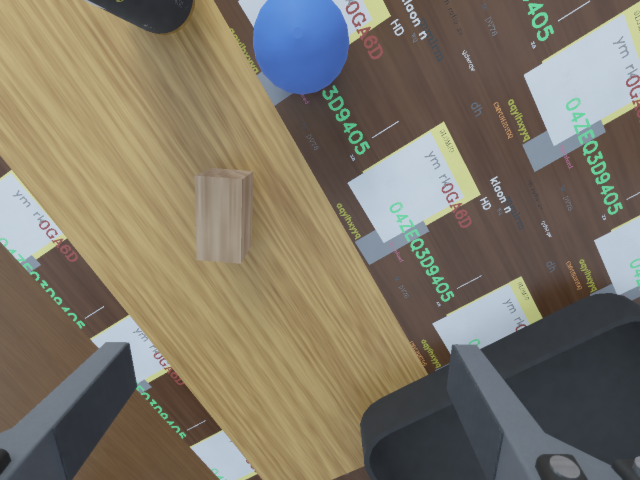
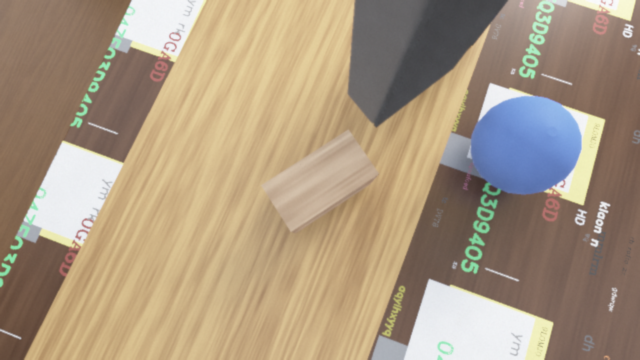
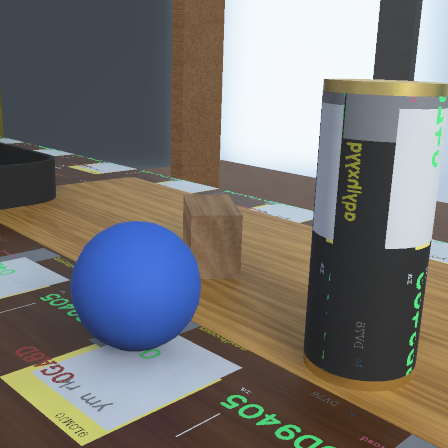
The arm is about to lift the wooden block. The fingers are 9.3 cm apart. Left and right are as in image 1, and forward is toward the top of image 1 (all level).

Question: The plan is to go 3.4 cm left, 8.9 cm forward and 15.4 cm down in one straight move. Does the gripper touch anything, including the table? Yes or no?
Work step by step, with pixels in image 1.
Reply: Path of the gripper's tip: (290, 366) to (253, 85)
Height above the table: 21.5 cm to 6.1 cm
Nothing is in the way.
Answer: No
